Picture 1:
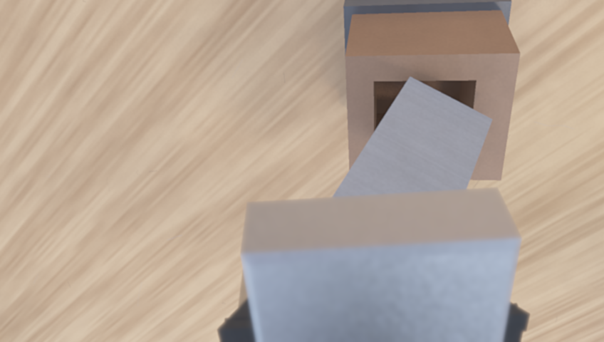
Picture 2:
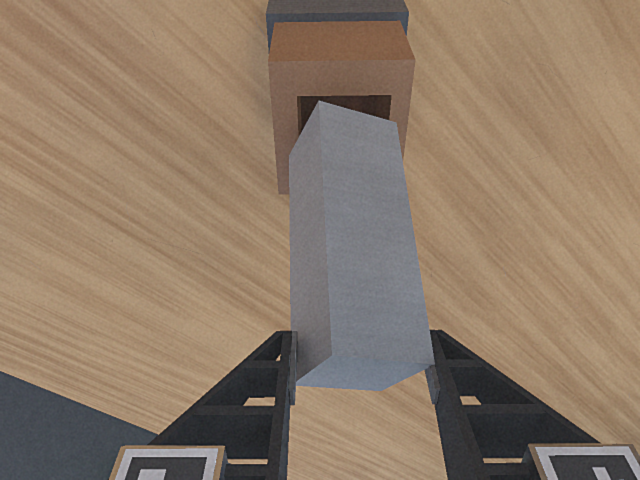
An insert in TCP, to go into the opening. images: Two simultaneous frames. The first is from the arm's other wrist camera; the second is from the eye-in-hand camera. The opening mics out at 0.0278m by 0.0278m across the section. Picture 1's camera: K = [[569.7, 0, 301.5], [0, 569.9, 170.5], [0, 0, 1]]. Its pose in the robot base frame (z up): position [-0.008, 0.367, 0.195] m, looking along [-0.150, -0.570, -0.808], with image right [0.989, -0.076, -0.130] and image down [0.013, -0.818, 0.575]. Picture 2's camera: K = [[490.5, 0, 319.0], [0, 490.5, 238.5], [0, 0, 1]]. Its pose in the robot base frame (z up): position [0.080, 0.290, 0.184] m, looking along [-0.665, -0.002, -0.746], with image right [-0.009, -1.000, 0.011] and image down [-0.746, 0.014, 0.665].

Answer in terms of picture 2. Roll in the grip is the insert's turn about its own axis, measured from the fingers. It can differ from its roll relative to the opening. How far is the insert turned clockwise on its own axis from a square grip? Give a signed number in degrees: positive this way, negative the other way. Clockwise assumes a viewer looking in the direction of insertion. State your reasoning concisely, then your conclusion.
Across its tip, its midline runs from [302, 129] to [376, 148]
Square in the fingers, that would run from [300, 141] to [381, 138]
So it's rolled about 23° clockwise
So: +23
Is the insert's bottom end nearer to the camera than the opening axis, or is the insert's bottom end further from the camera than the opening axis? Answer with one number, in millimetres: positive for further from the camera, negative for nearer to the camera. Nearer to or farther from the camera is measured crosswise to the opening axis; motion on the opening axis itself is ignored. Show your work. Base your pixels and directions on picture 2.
Picture 2: tip at [340, 139], opening at [343, 137]
Picture 1: tip at [431, 130], opening at [422, 124]
Let g be the gap along the axis, d the offset away from picture 2's camera, and s the offset to the right in picture 2
s ≈ -0.8 mm
In picture 2 it looks 0.6 mm out along the axis: 0.5 g + 0.86 d = 0.6
In picture 1 it looks 2.4 mm across the axis (right is positive): -1.0 d - 0.01 s = 2.4
Solving: g = 5.3 mm, d = -2.4 mm
So: -2.4
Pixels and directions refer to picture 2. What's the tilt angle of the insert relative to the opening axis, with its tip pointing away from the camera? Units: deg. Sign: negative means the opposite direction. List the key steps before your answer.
If it were straight, the insert would be seen about 30° from end-on
It's seen about 48° from end-on
Its rear end leans 48 - 30 = 18° further from the camera, so its tip points nearer to the camera
So: -18
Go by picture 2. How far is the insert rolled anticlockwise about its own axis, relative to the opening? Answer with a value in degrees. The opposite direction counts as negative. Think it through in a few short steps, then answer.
Across its tip, its midline runs from [302, 129] to [376, 148]
Matched to the opening, that would run from [300, 140] to [381, 138]
So it's rolled about 23° clockwise
So: -23
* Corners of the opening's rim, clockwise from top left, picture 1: [373, 81], [476, 80], [467, 164], [374, 163]
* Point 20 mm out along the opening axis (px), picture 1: [425, 163]
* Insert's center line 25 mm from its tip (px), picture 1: [405, 181]
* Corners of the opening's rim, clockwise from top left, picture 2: [296, 96], [391, 94], [384, 174], [300, 175]
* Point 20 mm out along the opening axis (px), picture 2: [346, 173]
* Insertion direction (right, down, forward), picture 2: [-0.01, -0.67, 0.75]
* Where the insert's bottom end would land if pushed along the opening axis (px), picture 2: [340, 131]
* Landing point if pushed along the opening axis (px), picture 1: [430, 121]
